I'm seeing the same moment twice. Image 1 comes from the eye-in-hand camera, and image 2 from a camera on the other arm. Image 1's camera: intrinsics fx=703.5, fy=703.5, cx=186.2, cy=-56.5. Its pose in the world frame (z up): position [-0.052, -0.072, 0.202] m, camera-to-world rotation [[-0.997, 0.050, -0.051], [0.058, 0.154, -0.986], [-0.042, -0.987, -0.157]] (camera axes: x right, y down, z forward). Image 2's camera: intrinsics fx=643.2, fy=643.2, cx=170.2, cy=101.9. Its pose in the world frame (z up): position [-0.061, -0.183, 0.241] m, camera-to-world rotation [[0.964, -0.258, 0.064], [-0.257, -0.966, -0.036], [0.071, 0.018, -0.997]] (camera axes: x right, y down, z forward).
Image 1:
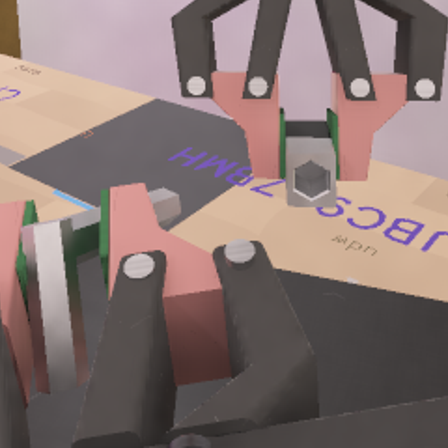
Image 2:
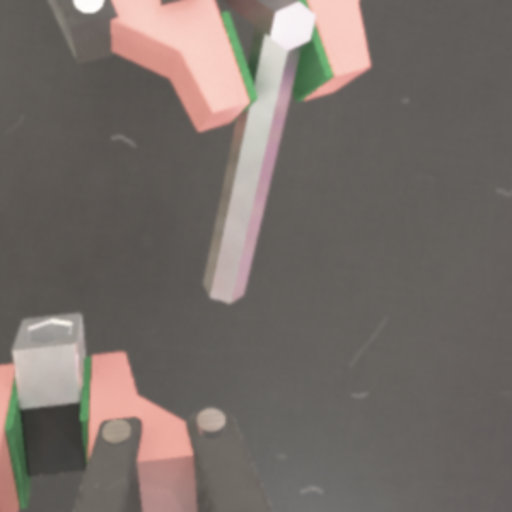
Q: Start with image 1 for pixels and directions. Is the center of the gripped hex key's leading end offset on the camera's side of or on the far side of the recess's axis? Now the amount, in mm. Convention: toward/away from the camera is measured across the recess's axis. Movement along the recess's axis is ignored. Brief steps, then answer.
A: Image 1: tip at [166, 205], recess at [311, 180]
Image 2: tip at [222, 290], recess at [48, 330]
Let g be the gap along the axis, d the offset away from image 1's camera, and s the offset to the right in image 1
s ≈ -32.7 mm
In image 1 it looks 2.2 mm out along the axis: 0.39 g + 0.89 d + 0.22 s = 2.2
In image 2 it looks 1.5 mm out along the axis: 0.91 g + 0.4 d + 0.11 s = 1.5
Solving: g = 1.2 mm, d = 10.0 mm
Answer: 10.0 mm to the far side
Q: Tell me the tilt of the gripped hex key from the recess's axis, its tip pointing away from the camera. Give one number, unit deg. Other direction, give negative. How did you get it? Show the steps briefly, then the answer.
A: Tip at [166, 205]
50 mm back along its center line: [65, 242]
If it were straight, that would be at [123, 341]
The difference has a component of 77.0 px towards the camera
At about 5.72 px/mm, that's 77.0 / 5.72 = 13.5 mm
Its rear end leans asin(13.5 / 50) = 16° that way, so its tip points away from the camera
Answer: 16
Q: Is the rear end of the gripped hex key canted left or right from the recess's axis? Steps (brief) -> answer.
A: Tip at [166, 205]
50 mm back along its center line: [65, 242]
If it were straight, that would be at [123, 341]
The difference has a component of 69.3 px left
At about 5.93 px/mm, that's 69.3 / 5.93 = 11.7 mm
Its rear end leans asin(11.7 / 50) = 14° that way, so its tip points right
Answer: left
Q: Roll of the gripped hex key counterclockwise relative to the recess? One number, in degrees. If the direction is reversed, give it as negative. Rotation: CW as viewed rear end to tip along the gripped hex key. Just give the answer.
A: 13
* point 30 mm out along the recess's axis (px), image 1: [321, 246]
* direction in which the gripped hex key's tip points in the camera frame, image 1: [0.31, 0.22, 0.92]
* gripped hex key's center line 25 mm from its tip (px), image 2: [246, 181]
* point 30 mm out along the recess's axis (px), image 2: [31, 171]
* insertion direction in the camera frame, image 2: [0.08, 0.99, 0.11]
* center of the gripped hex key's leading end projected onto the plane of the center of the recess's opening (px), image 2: [223, 297]
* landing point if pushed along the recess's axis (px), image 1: [167, 203]
